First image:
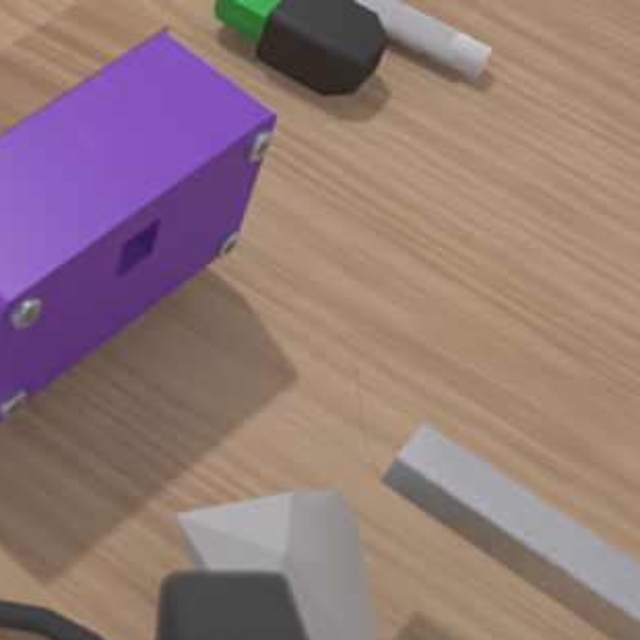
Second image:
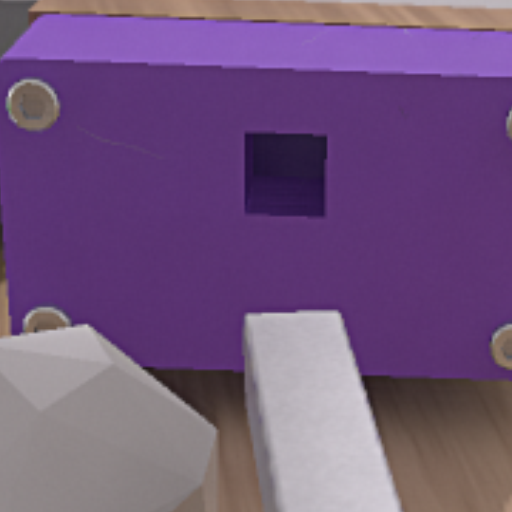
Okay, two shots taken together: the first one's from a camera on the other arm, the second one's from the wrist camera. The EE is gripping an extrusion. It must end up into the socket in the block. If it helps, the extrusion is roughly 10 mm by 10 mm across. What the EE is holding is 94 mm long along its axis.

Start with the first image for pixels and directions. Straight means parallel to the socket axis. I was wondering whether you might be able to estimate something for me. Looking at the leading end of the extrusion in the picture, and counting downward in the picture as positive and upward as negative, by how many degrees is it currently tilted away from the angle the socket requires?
+5.5°

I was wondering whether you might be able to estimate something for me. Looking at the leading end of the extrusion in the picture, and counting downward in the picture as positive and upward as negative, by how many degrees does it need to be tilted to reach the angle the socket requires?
-5.5°

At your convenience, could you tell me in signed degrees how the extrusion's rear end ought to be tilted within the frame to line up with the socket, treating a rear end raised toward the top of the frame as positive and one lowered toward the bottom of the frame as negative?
-5.5°

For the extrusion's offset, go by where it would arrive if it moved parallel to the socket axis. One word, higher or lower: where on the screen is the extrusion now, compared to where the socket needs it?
higher

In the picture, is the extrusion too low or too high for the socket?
It's too high in the picture.

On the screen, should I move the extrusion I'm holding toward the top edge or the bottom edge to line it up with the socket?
bottom

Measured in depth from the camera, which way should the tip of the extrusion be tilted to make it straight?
Away from the camera

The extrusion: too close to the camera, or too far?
Too far
